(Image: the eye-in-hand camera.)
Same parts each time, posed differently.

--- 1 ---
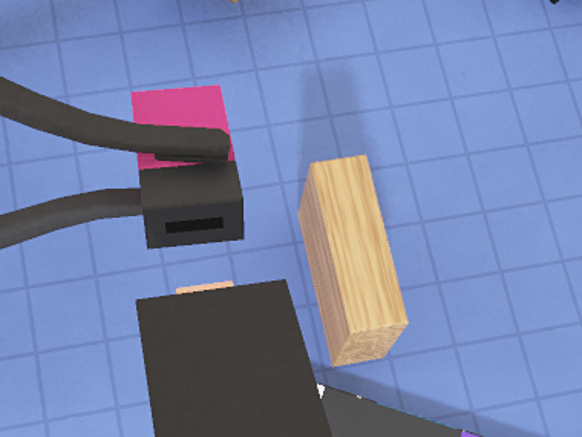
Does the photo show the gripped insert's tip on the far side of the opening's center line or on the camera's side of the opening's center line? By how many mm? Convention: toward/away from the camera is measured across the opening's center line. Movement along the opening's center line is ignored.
2.8 mm to the camera's side
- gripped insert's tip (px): [204, 287]
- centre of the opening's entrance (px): [194, 225]
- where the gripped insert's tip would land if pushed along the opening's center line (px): [193, 214]
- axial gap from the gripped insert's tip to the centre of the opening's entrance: 19.7 mm

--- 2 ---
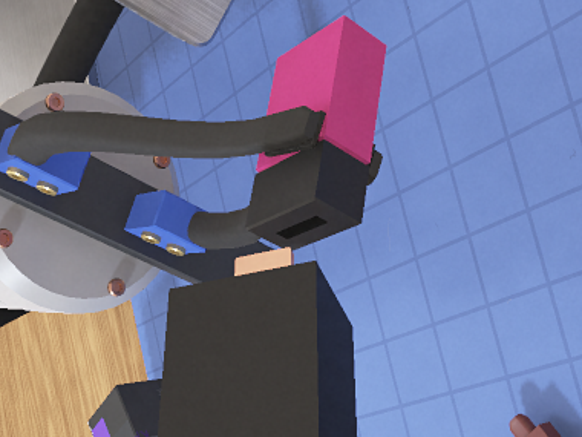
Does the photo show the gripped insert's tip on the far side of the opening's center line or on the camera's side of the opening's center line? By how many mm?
2.3 mm to the camera's side
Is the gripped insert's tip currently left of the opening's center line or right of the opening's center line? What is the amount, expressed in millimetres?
5.5 mm left
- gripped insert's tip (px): [264, 255]
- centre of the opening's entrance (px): [301, 227]
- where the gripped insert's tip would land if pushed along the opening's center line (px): [271, 216]
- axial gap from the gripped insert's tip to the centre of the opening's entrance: 7.5 mm

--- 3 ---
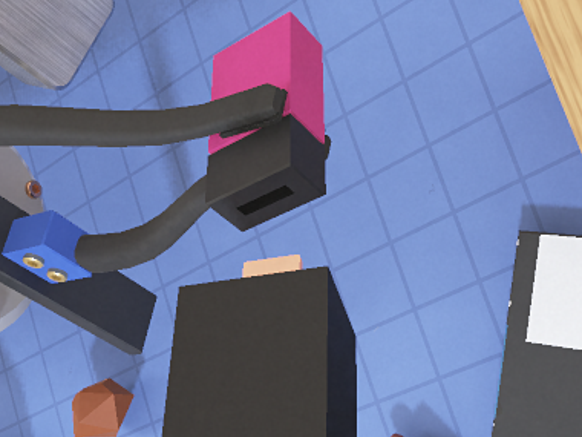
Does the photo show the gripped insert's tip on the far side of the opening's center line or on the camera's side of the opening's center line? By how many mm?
0.9 mm to the camera's side
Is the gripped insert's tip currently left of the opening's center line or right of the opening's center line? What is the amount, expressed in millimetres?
1.5 mm right
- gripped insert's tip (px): [272, 261]
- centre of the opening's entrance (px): [265, 200]
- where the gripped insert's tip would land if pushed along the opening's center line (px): [273, 197]
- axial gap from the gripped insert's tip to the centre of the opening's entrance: 13.7 mm

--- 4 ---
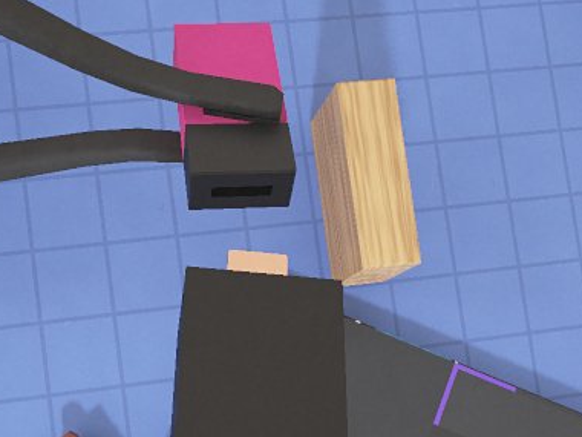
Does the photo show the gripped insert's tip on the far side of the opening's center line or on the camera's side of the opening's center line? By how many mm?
4.7 mm to the camera's side
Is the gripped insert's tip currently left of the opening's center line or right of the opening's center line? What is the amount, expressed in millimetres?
1.1 mm right
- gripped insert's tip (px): [257, 254]
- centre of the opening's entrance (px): [241, 191]
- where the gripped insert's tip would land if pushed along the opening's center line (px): [245, 174]
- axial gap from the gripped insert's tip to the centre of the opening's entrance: 17.5 mm

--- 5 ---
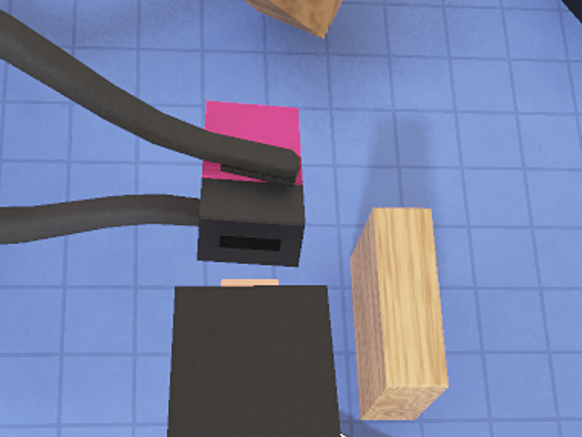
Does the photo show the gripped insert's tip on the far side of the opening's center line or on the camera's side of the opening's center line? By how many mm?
0.4 mm to the far side
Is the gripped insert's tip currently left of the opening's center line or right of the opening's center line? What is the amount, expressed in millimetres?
0.0 mm
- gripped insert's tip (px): [250, 282]
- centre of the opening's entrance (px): [250, 243]
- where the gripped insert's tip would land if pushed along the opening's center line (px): [250, 245]
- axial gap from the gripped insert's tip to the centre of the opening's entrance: 10.1 mm

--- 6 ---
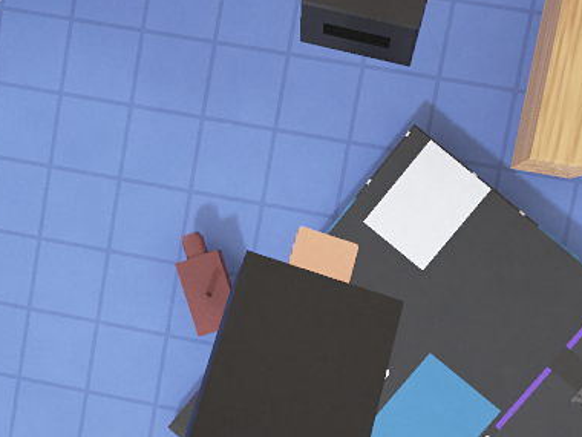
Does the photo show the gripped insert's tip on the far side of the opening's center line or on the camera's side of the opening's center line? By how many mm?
8.4 mm to the far side
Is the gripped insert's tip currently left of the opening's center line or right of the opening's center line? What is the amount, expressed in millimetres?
4.6 mm right
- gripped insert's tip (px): [328, 237]
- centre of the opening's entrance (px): [356, 35]
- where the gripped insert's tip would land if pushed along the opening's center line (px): [374, 71]
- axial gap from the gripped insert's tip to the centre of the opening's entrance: 32.1 mm

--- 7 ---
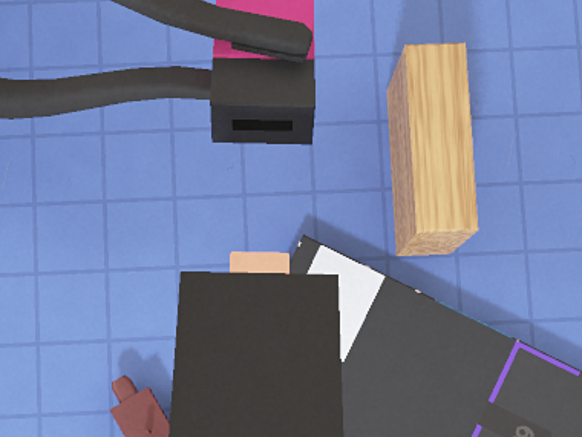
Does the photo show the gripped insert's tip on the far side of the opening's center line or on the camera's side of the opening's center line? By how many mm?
0.0 mm
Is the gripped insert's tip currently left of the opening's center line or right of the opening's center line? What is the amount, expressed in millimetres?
0.0 mm
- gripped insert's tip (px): [259, 255]
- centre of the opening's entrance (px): [262, 125]
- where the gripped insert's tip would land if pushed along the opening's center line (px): [262, 125]
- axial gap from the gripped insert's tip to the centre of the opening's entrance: 29.4 mm

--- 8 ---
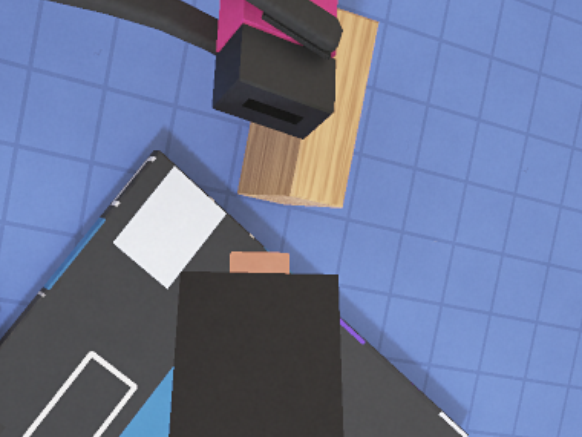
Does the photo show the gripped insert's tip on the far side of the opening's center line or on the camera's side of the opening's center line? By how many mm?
1.8 mm to the far side
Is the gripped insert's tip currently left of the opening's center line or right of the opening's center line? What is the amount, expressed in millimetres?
1.0 mm left
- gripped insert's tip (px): [259, 255]
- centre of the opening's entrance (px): [273, 111]
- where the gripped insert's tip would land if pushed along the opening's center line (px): [267, 117]
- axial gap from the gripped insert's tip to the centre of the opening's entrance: 27.4 mm
